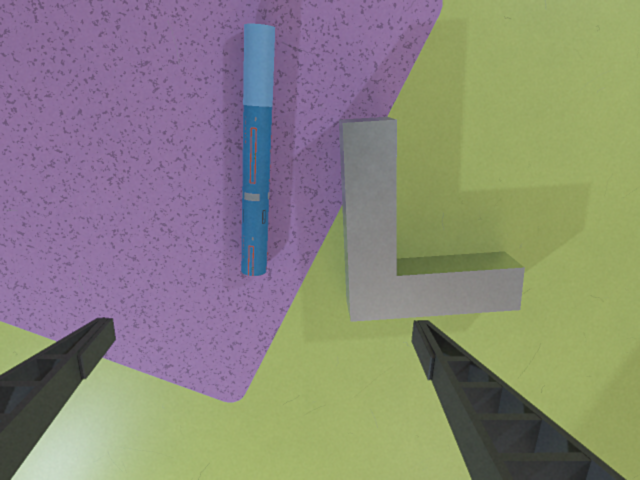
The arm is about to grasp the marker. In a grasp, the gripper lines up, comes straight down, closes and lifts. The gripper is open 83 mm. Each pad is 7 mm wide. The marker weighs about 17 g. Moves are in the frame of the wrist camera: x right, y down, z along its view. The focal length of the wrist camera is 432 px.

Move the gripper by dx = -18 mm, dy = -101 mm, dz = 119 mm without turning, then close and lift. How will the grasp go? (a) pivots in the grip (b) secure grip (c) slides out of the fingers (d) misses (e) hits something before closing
b
